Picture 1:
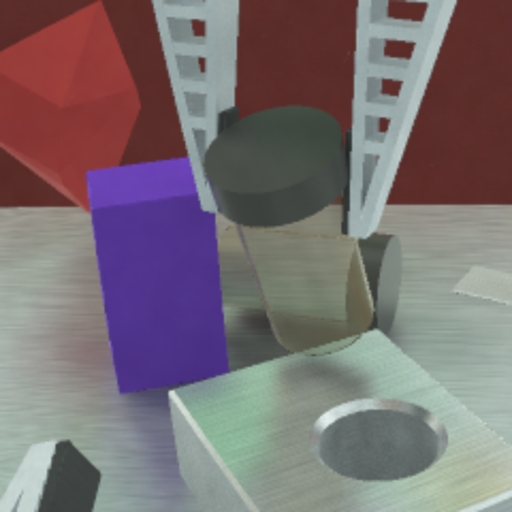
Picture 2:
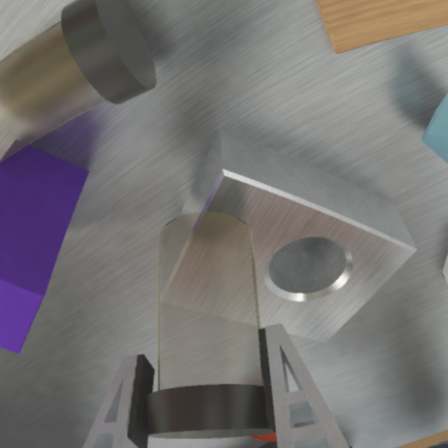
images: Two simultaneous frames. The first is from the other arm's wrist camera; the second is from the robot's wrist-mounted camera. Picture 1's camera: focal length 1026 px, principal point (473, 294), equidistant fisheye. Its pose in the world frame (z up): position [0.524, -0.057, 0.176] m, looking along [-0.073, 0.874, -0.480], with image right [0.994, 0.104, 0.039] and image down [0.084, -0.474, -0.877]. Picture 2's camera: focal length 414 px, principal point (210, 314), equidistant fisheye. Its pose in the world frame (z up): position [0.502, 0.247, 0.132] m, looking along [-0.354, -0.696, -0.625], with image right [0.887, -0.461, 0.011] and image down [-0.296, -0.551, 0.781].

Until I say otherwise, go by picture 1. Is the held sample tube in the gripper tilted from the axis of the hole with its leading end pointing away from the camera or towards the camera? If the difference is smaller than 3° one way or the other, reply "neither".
Away

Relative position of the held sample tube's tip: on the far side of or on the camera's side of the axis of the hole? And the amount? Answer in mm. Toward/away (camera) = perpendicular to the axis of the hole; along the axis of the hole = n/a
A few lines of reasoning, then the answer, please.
Picture 1: leading end at (323, 319), hole at (378, 437)
Picture 2: leading end at (205, 235), hole at (308, 271)
Let g be the gap along the axis, d the offset away from picture 1's camera, and s the offset to the right in picture 1
s ≈ -12.9 mm
In picture 1 it looks 31.9 mm out along the axis: 0.8 g + 0.6 d + 0.02 s = 31.9
In picture 2 it looks -17.7 mm out along the axis: 0.73 g - 0.64 d - 0.24 s = -17.7
Solving: g = 8.5 mm, d = 42.2 mm
So: 42.2 mm to the far side

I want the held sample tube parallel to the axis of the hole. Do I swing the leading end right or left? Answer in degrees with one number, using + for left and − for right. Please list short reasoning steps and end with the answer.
Leading end at (323, 319)
50 mm back along its center line: (279, 174)
If it were straight, that would be at (318, 144)
The difference has a component of 37.1 px left
At about 4.11 px/mm, that's 37.1 / 4.11 = 9.0 mm
Its back end leans asin(9.0 / 50) = 10° that way, so its leading end points right
So: 10

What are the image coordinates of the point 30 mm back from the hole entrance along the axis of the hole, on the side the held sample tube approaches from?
(377, 329)

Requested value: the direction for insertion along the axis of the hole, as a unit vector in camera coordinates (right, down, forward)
[-0.04, 0.88, 0.48]

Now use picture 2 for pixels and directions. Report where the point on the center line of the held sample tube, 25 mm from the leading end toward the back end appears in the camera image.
(208, 313)

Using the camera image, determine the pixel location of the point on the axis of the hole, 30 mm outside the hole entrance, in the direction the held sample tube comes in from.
(323, 338)

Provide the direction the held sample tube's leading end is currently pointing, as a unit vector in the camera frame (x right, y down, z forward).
[-0.04, -0.94, 0.35]

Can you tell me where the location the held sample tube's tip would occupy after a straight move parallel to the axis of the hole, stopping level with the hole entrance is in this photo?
(205, 217)

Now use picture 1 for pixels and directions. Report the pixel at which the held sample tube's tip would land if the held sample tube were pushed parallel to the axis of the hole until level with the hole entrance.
(324, 346)

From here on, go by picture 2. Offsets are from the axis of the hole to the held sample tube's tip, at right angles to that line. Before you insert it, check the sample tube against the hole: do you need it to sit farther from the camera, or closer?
Farther
